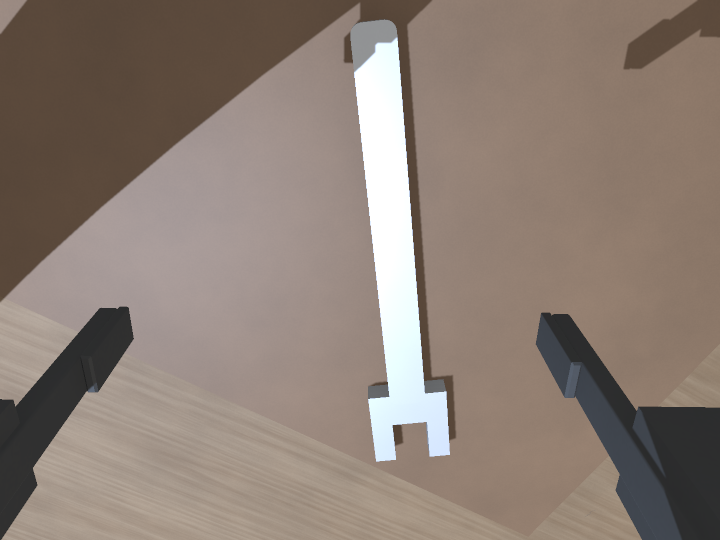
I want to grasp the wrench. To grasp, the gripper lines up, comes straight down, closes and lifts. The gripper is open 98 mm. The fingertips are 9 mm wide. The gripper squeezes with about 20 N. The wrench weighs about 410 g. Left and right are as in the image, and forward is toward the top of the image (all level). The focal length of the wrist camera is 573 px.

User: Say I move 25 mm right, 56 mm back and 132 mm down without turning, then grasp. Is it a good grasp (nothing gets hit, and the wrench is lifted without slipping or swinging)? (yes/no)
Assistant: yes
